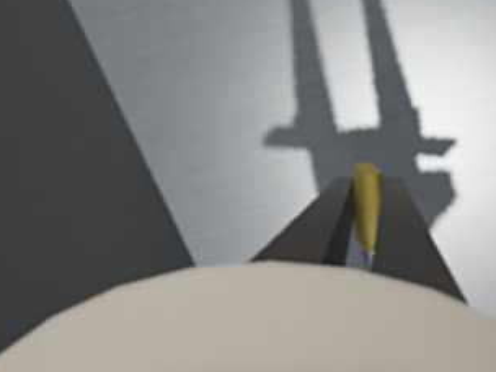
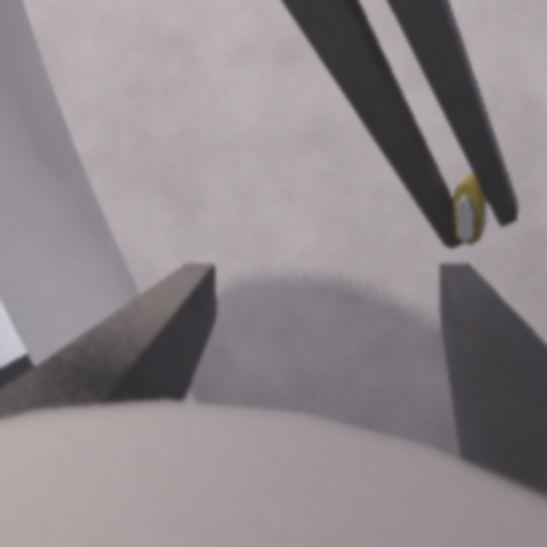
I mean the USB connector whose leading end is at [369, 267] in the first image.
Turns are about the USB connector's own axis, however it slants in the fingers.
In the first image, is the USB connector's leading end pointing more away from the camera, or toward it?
away

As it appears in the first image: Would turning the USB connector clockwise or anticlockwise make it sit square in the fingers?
clockwise
